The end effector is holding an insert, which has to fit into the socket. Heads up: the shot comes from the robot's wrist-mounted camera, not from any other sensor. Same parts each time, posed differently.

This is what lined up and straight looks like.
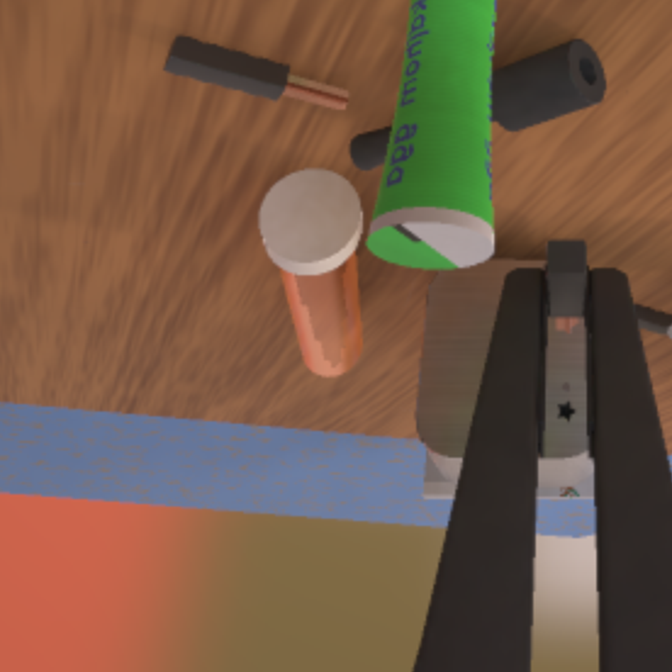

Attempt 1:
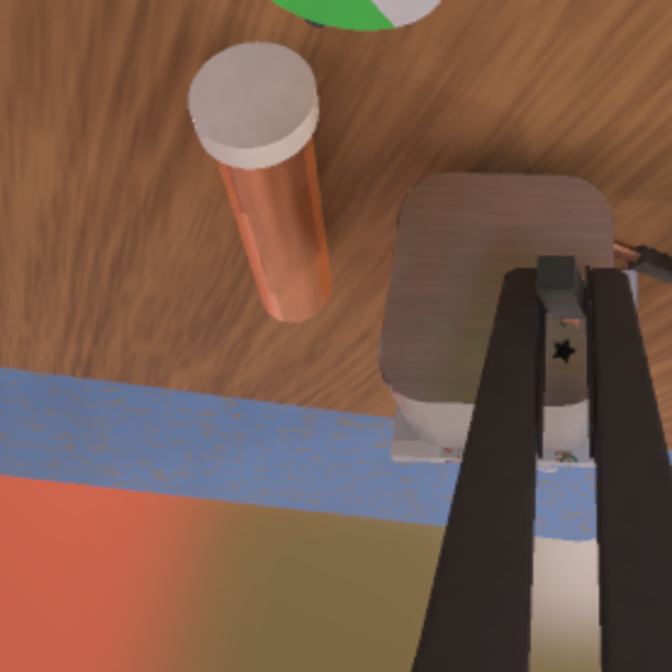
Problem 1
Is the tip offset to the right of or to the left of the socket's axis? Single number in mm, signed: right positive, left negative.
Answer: 2

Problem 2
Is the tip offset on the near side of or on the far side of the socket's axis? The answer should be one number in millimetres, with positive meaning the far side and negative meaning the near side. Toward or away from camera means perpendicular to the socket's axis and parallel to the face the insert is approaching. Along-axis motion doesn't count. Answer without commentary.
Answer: 1

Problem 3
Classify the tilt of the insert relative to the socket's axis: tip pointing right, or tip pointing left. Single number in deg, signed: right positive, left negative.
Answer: 5
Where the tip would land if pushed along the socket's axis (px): [573, 343]

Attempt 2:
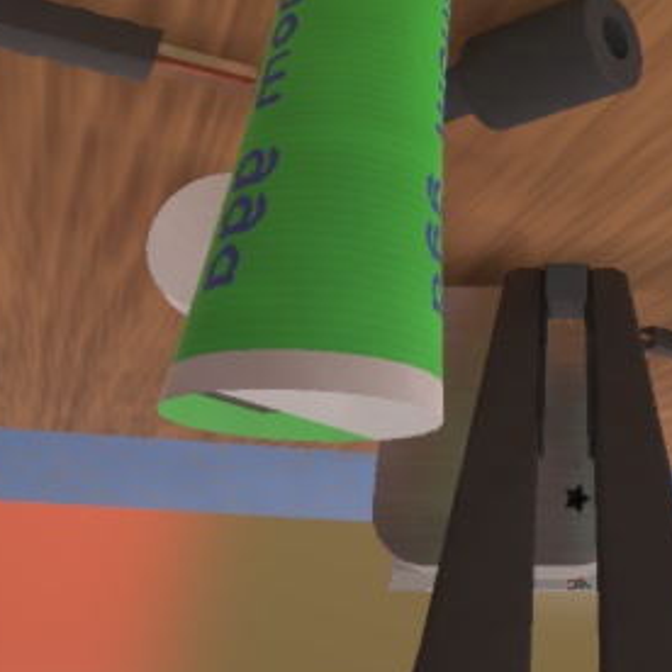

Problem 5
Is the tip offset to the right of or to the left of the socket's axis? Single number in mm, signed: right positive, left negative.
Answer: -2

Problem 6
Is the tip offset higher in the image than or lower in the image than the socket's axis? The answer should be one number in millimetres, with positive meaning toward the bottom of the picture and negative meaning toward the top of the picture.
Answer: -29

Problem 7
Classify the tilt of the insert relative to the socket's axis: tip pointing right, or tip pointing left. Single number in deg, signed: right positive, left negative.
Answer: 0
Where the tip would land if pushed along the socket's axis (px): [566, 332]
